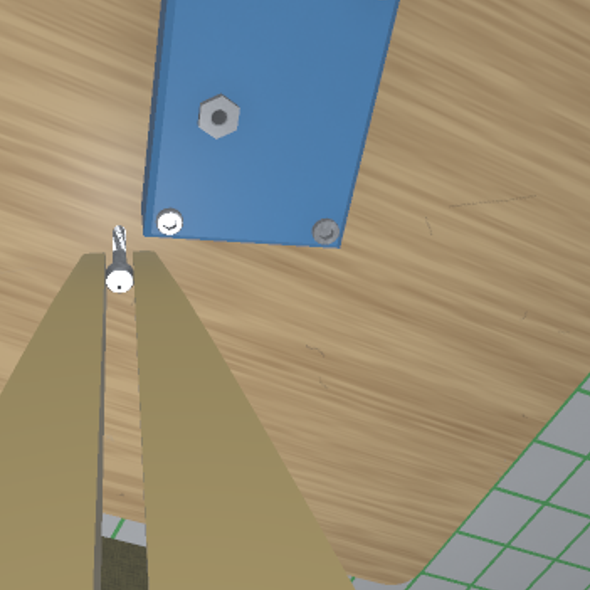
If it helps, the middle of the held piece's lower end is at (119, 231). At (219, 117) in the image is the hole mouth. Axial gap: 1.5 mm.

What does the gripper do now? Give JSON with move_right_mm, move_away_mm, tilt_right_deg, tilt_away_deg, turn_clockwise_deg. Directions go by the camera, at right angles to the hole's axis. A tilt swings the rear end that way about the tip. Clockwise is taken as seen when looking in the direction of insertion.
{"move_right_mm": 26.3, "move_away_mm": -21.4, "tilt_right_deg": 0, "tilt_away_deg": 0, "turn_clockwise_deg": 0}

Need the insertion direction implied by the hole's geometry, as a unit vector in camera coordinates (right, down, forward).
[-0.07, -0.42, 0.90]

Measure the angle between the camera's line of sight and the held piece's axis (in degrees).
27°

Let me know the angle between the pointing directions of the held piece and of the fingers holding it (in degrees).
0°

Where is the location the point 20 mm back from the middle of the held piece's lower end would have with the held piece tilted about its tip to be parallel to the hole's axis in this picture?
(119, 276)

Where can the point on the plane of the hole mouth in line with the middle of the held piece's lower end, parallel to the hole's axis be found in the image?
(119, 228)

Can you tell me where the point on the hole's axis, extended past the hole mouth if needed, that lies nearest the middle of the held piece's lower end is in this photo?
(220, 120)

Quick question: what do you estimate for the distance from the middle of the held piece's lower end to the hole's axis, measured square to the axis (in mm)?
33.9 mm
